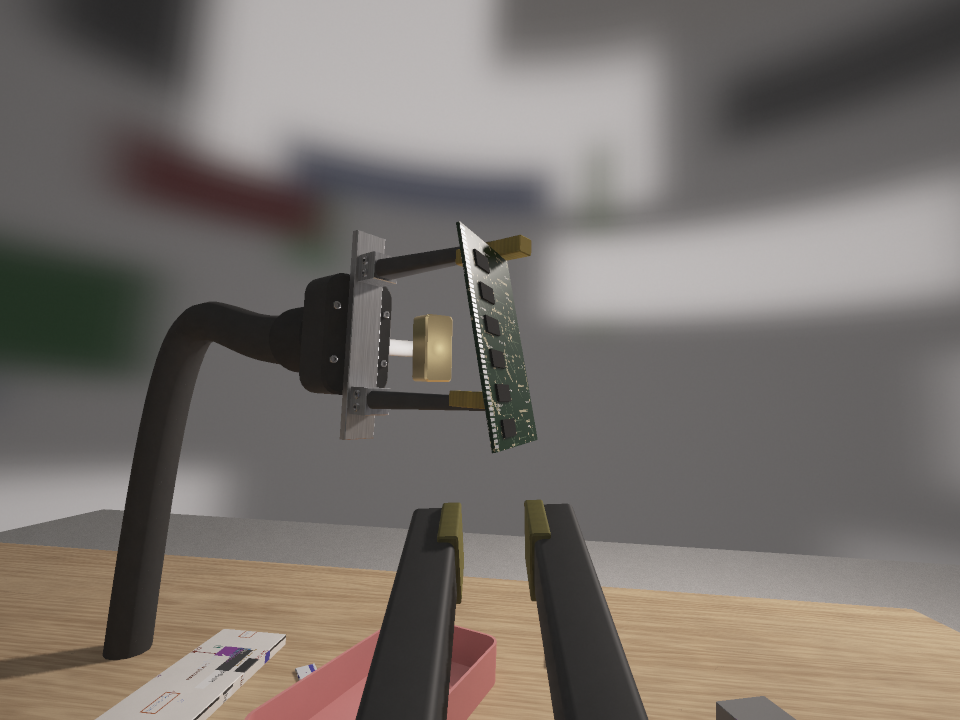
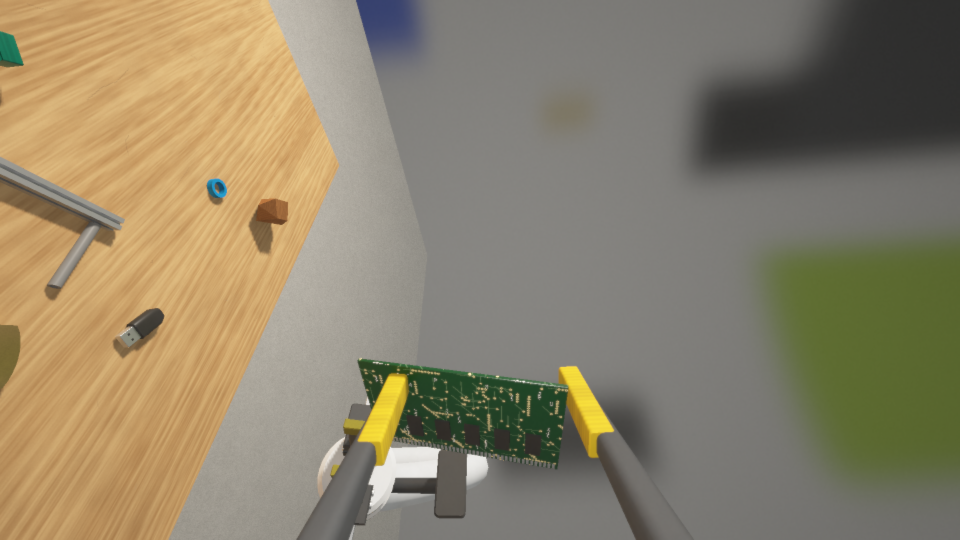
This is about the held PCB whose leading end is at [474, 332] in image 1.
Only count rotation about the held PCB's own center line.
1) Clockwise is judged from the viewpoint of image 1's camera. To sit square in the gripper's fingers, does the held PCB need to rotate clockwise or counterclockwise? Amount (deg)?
clockwise, 12°
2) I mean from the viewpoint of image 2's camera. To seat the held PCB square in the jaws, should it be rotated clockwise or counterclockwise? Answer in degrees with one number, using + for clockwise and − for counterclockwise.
-12
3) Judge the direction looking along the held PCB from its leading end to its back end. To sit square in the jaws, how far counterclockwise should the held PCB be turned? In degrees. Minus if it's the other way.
-12
